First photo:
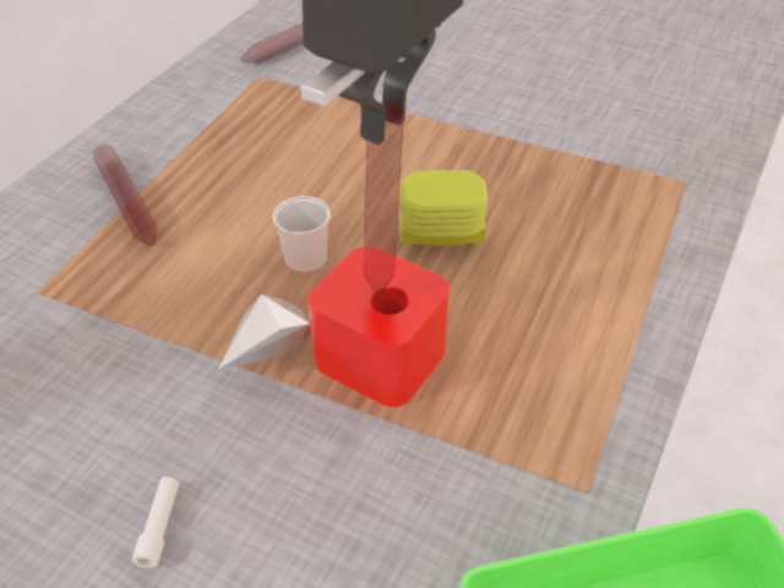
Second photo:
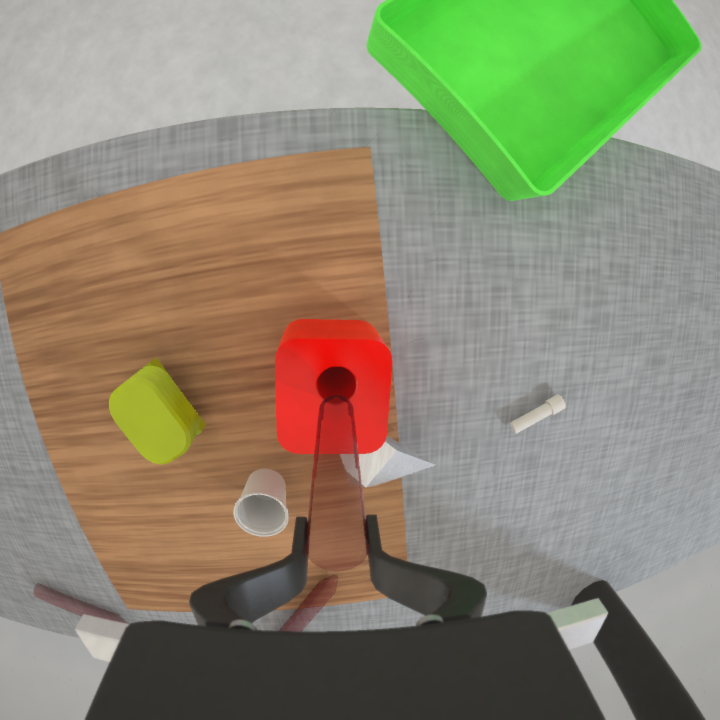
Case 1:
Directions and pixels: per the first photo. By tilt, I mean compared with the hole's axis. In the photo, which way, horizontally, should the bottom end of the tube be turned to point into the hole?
Right

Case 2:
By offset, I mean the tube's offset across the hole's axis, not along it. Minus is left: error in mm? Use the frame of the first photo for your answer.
-6.5 mm

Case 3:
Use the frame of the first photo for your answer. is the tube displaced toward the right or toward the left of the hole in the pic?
toward the left

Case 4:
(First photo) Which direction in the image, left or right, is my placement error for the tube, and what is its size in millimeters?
Left, 6.5 mm

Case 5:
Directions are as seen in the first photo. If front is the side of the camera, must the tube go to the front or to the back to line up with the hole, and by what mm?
To the front, 4.4 mm.
